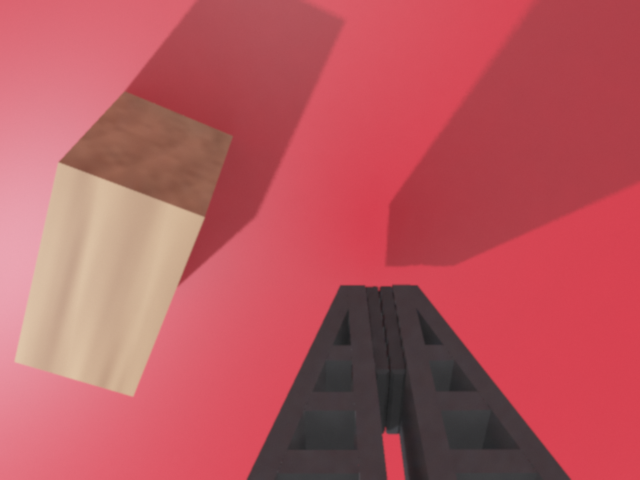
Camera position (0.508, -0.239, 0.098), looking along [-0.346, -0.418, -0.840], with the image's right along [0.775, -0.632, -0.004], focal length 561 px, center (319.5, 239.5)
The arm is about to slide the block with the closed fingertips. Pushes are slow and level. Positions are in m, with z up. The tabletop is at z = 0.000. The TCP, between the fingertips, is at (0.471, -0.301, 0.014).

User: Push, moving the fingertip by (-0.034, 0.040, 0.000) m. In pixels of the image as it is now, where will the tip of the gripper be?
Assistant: (100, 277)

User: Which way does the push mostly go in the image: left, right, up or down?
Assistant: left

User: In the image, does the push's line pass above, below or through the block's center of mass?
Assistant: Below it

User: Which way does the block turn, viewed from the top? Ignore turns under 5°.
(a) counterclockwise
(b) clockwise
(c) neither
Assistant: b

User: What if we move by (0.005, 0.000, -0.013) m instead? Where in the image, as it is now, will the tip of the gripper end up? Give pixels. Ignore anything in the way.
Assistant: (389, 266)

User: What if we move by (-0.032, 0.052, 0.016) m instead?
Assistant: (14, 282)

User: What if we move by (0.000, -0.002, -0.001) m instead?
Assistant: (382, 319)
